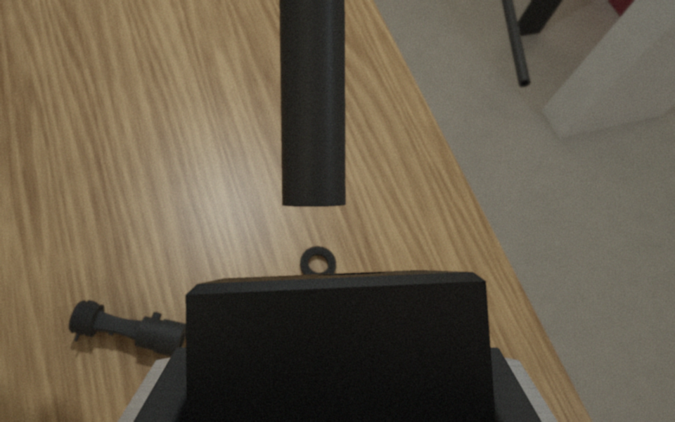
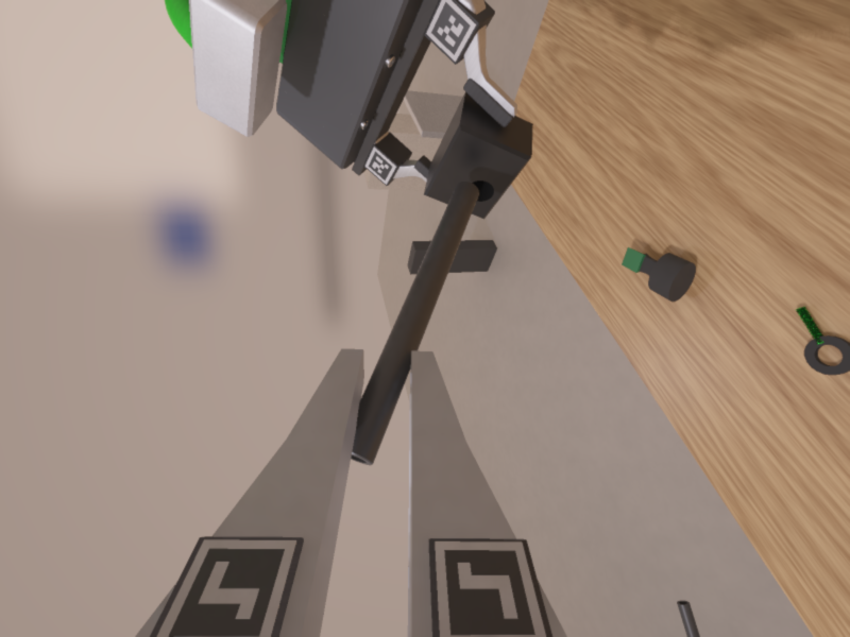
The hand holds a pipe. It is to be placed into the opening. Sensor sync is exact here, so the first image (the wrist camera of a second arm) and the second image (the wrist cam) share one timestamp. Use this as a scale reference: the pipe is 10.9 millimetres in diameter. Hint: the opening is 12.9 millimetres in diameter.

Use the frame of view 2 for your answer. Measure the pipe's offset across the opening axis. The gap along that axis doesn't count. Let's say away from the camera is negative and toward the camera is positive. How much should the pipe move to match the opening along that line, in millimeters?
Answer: -9.9 mm
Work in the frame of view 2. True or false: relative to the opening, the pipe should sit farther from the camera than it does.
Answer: True
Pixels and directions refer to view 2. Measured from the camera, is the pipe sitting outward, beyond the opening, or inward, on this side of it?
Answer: Inward
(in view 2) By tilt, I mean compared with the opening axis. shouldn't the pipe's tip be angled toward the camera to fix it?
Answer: yes
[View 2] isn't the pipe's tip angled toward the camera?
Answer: no
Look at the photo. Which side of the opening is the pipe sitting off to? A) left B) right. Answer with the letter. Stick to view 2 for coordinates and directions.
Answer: A
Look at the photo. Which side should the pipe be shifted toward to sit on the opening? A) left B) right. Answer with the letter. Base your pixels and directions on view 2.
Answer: B
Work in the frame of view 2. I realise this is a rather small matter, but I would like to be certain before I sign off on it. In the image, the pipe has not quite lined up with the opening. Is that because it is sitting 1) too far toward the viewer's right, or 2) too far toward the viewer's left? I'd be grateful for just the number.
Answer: 2
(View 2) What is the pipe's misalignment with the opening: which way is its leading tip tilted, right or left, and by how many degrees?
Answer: Right, 10 degrees
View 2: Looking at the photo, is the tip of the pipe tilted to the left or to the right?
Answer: To the right.
